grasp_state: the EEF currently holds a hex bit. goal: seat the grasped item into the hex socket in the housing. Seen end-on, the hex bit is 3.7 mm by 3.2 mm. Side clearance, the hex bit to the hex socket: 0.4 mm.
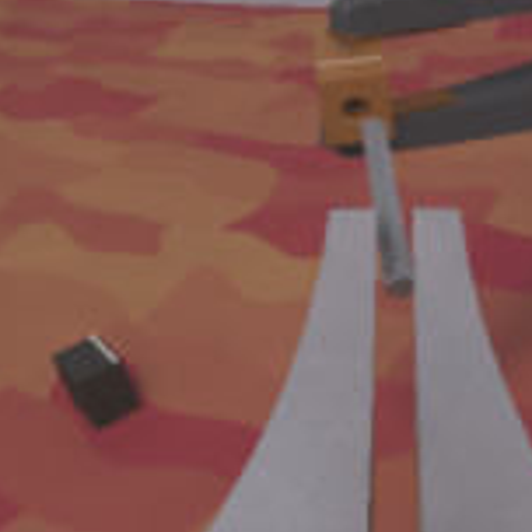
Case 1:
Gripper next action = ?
Twist the hex bit 4° clockwise, as seen from its back end. Move the hex bit 2.2 mm to the left and 3.6 mm away from the viewer. Then slide it straight in.
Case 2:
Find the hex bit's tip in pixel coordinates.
(373, 127)
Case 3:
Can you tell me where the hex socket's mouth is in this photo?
(356, 110)
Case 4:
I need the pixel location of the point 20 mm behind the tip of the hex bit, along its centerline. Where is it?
(387, 209)
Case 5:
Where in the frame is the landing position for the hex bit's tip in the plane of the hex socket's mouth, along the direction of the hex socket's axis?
(367, 89)
